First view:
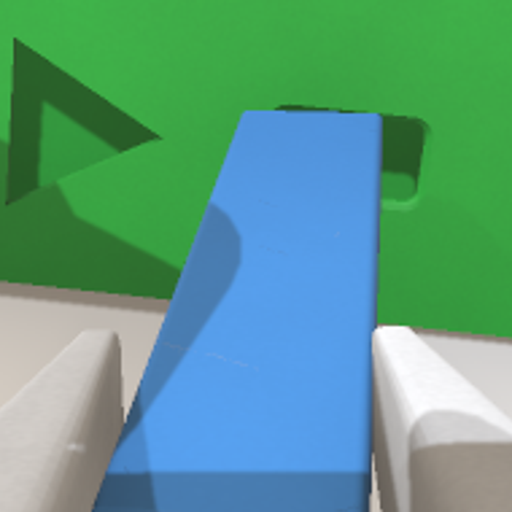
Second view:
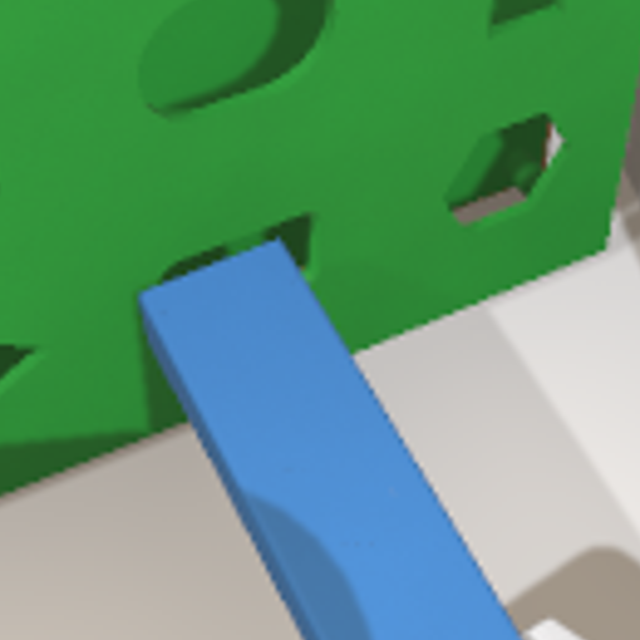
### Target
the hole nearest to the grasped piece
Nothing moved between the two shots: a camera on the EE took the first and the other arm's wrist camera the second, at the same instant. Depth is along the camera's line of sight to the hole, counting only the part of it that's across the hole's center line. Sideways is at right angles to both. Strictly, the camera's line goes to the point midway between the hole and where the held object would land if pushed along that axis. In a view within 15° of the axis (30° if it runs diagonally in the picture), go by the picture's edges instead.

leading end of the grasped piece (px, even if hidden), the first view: [311, 146]
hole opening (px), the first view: [346, 158]
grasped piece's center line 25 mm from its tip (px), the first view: [298, 215]
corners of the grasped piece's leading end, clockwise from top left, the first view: [245, 112], [379, 115], [378, 180], [246, 175]
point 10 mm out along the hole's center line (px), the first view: [349, 184]
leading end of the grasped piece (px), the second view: [213, 290]
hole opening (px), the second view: [242, 275]
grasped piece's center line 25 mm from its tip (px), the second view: [291, 428]
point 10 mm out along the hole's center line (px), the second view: [277, 325]
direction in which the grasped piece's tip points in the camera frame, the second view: [-0.36, -0.68, 0.64]
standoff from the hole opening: 2.3 mm
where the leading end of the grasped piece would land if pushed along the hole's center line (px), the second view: [205, 278]
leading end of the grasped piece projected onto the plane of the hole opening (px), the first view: [311, 140]

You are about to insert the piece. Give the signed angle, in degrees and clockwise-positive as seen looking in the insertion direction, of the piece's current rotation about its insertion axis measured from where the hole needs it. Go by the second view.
-6.2°

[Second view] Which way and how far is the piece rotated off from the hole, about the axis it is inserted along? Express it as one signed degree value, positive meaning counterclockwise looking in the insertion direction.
+6.2°

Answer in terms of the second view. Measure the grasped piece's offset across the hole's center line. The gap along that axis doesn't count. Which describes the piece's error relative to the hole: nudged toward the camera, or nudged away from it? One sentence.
It's nudged toward the camera.

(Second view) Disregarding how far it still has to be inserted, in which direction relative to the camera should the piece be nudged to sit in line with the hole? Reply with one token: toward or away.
away

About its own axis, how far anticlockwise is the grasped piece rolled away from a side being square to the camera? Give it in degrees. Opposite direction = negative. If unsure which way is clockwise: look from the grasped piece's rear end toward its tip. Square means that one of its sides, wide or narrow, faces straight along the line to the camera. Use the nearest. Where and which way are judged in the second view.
-12.3

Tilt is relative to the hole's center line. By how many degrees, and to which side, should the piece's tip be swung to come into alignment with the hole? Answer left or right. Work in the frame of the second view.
4.2 degrees, left

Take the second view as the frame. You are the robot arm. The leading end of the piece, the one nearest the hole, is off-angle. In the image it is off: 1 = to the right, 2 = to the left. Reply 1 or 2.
1

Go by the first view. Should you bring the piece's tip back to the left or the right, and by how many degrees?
The left, 4.4°

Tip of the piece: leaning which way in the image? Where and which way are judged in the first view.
Right
